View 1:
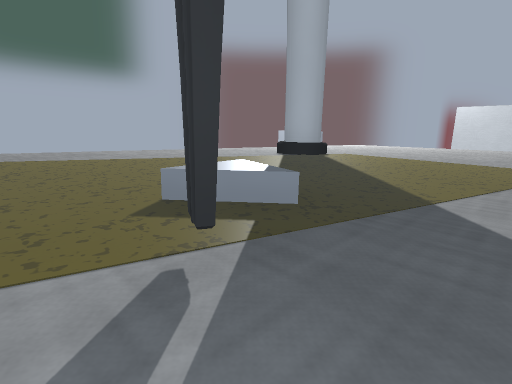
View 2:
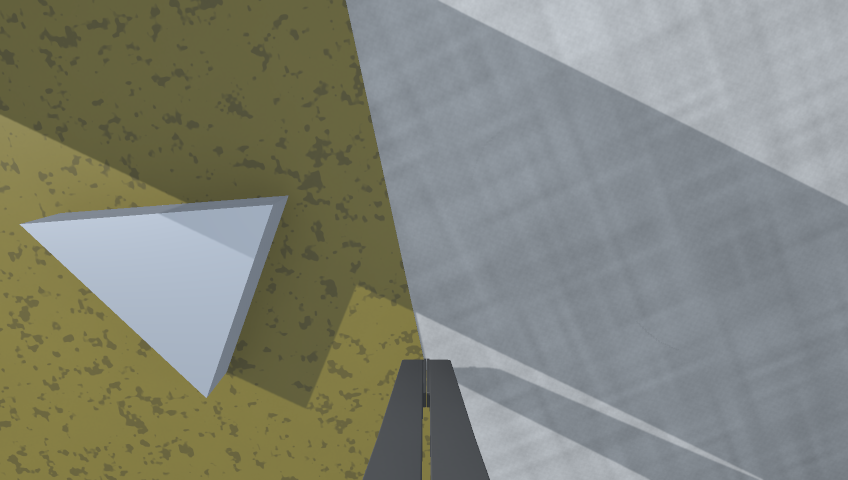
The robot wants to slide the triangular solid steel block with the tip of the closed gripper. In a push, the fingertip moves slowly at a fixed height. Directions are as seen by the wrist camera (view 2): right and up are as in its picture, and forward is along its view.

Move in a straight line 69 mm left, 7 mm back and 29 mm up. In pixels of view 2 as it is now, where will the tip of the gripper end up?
(199, 276)

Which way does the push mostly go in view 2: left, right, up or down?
left

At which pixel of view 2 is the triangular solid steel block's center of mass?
(180, 271)

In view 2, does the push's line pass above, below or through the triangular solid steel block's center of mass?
Through it

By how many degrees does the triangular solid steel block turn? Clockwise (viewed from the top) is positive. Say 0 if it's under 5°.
0

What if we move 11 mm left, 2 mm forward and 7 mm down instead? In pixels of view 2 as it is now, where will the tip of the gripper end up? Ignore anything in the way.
(391, 385)

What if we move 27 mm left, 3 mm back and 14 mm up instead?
(340, 322)

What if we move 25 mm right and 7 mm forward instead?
(499, 359)

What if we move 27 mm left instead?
(341, 365)
